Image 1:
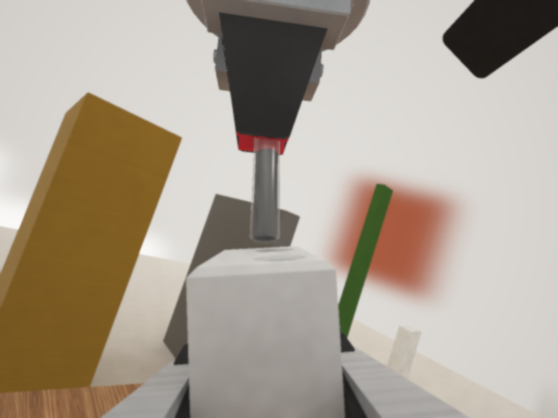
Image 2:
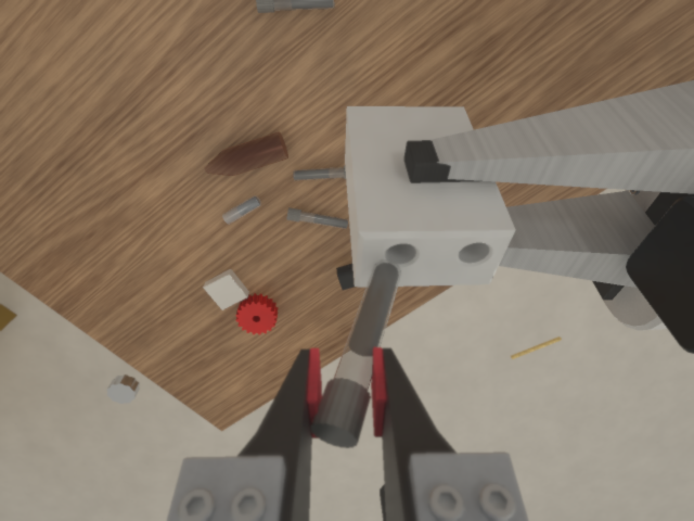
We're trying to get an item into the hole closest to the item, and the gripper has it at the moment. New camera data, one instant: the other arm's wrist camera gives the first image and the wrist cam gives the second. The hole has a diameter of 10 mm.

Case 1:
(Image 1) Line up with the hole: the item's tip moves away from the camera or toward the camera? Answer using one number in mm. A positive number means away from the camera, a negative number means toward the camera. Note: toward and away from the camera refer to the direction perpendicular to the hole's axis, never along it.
-4

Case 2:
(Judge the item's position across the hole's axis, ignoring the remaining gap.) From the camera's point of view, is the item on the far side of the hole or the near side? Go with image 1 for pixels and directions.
The far side

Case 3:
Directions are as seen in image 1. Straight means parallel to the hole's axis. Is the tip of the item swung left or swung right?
It's swung left.

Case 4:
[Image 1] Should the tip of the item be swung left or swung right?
It should be swung right.

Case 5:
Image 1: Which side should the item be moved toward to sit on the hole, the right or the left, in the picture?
right

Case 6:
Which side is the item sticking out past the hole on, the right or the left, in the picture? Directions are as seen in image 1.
left

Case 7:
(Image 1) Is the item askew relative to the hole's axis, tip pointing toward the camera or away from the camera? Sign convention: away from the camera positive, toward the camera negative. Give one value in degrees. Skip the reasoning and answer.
-19.9

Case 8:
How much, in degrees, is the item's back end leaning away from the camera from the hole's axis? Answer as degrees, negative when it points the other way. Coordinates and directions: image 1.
19.9

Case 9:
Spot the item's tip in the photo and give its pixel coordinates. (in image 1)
(264, 239)

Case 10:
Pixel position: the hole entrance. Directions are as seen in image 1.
(274, 250)

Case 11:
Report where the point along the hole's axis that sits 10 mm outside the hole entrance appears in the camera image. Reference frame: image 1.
(273, 216)

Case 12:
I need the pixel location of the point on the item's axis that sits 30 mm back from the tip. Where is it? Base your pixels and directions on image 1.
(266, 156)

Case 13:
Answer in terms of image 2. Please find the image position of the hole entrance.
(401, 256)

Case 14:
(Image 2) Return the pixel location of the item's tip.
(387, 269)

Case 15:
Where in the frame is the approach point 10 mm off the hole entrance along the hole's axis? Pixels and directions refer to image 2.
(405, 281)

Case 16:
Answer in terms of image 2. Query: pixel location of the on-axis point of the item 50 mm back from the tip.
(341, 413)

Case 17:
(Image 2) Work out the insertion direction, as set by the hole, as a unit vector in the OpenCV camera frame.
[-0.06, -0.77, 0.64]

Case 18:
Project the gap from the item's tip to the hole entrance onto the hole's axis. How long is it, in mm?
3 mm

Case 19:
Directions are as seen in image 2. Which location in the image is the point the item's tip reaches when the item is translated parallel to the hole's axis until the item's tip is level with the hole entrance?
(386, 261)

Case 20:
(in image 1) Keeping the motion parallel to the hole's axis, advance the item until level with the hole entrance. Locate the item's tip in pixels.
(265, 249)

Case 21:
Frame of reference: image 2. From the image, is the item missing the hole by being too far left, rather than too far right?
Yes

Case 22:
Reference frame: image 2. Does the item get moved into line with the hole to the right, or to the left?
right
